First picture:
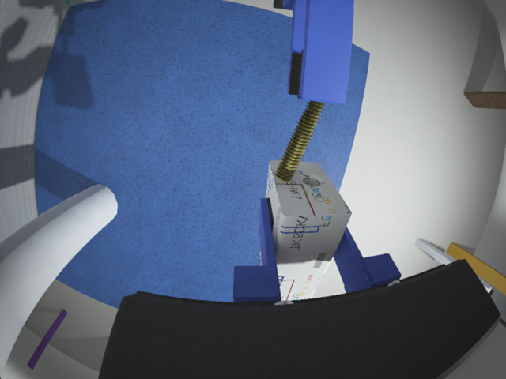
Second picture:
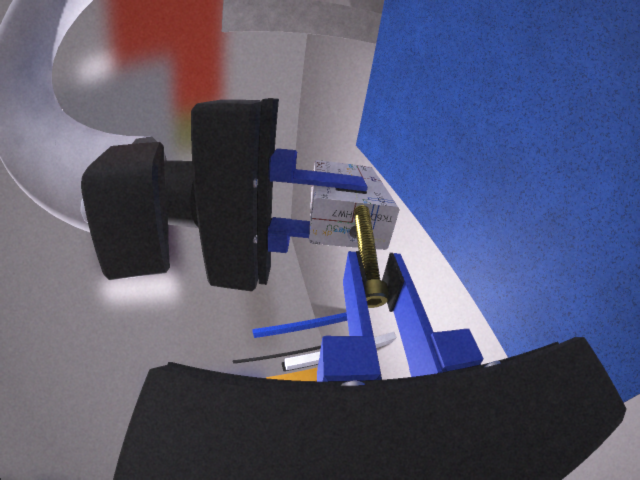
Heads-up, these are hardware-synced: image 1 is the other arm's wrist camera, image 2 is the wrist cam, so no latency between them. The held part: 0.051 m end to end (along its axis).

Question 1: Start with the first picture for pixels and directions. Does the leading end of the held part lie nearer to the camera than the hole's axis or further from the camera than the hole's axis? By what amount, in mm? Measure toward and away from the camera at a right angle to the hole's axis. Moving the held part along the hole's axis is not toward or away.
5 mm nearer
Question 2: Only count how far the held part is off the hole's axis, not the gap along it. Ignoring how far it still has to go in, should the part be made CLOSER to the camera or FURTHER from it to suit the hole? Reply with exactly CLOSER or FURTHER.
FURTHER
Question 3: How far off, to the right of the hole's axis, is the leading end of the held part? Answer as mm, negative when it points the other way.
-13
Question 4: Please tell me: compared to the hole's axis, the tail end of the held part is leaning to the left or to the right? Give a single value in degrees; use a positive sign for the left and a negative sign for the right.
-16
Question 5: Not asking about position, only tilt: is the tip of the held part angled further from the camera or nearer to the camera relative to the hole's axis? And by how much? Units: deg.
6° nearer
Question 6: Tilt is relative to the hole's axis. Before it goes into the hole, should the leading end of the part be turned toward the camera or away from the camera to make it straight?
away
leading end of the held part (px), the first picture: x=282, y=177
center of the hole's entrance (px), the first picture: x=312, y=179
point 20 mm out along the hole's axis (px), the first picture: x=320, y=138
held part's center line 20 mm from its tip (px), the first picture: x=301, y=136
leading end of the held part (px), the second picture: x=361, y=210
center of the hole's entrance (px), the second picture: x=357, y=233
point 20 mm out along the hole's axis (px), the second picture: x=363, y=255
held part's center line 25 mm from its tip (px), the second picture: x=367, y=249
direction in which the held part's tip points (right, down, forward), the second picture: [0.00, -0.73, 0.68]
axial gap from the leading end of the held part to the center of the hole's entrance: 1 mm
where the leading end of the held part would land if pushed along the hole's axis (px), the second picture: x=361, y=209
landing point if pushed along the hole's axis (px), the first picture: x=281, y=180
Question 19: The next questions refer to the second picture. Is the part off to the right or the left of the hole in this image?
The right
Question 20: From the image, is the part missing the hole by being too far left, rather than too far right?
No
